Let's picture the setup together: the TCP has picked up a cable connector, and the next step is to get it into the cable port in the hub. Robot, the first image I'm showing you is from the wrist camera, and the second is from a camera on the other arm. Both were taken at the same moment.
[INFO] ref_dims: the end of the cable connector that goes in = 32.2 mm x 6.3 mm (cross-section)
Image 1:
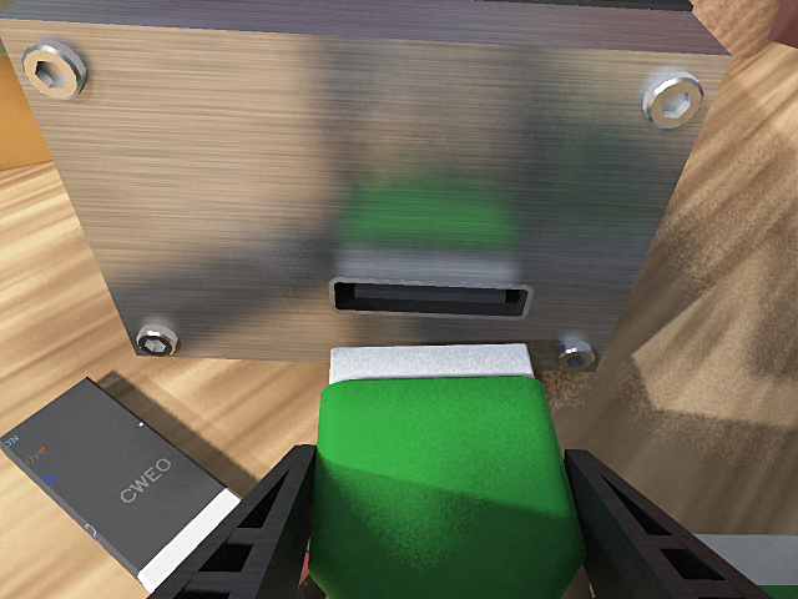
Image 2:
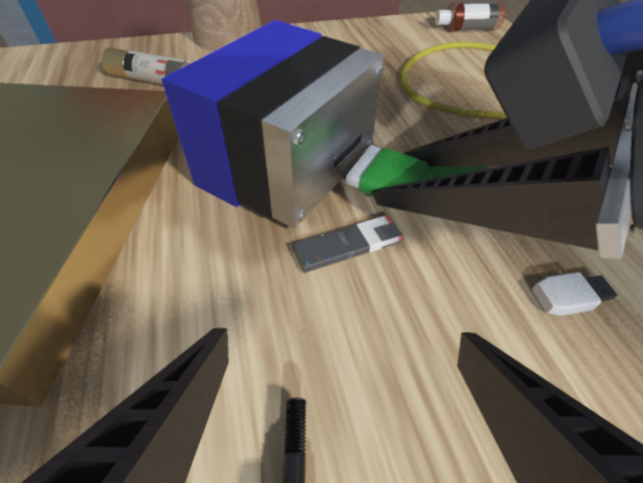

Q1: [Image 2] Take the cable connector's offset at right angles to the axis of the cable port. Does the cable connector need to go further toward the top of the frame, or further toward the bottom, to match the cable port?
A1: Further toward the top
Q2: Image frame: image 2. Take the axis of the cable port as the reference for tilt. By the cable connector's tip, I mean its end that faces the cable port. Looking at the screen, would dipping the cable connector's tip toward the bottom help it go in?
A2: No
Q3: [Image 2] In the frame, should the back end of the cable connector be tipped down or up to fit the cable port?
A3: down
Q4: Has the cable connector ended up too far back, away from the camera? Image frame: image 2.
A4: Yes
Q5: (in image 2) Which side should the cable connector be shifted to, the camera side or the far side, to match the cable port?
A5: The camera side, 3.8 mm.
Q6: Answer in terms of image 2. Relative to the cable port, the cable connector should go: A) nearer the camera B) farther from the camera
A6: A
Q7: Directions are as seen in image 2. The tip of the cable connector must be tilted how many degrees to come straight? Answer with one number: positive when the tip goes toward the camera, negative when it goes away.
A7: -3°
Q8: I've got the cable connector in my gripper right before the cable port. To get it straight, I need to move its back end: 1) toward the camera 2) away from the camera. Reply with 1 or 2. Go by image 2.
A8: 1
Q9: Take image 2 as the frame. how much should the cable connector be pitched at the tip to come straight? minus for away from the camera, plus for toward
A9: -3°
